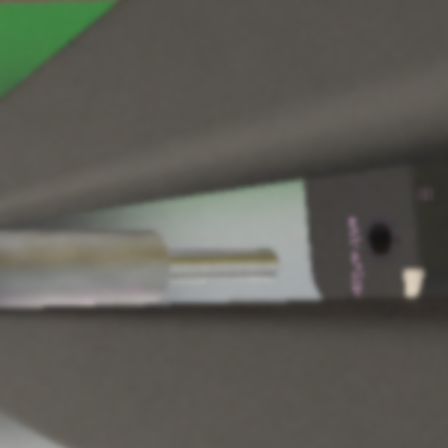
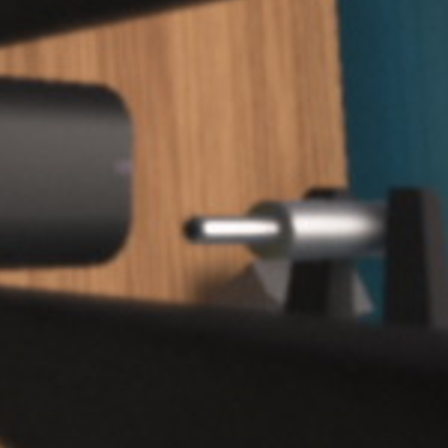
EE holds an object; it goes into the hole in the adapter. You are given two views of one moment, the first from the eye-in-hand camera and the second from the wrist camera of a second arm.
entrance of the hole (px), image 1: (380,238)
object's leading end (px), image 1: (273,264)
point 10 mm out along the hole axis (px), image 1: (320,243)
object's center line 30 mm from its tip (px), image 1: (63,267)
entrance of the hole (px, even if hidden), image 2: (74,210)
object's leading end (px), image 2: (191,230)
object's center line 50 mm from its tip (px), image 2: (381,229)
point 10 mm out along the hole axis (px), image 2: (129,210)
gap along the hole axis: 19.8 mm
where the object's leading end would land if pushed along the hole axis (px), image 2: (86,232)
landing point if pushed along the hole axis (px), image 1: (395,253)
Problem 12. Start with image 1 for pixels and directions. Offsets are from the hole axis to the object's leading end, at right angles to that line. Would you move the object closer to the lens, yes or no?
No
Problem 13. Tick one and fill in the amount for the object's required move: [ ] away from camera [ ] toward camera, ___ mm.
Away from camera, 2.7 mm
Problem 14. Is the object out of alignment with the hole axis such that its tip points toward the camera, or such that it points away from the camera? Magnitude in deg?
away, 1 deg
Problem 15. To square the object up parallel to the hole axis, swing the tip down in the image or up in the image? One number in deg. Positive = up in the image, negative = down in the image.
3
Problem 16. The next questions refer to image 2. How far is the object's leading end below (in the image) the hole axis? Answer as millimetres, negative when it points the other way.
2.7
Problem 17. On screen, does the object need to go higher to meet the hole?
Yes
